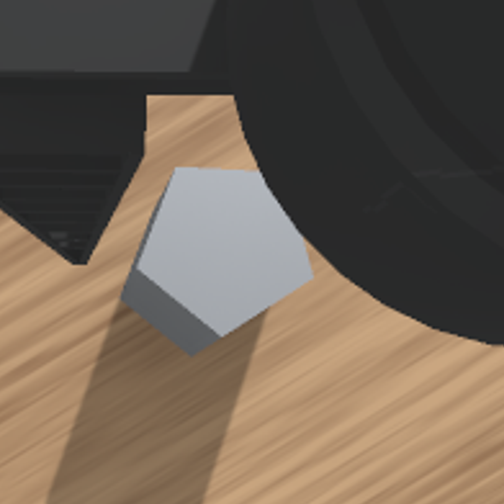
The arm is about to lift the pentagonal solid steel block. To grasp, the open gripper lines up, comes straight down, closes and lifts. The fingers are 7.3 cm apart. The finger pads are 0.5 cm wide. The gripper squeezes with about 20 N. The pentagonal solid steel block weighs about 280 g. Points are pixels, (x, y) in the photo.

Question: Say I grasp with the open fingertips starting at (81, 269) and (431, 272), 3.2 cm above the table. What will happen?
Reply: It's held firmly, and lifts cleanly.
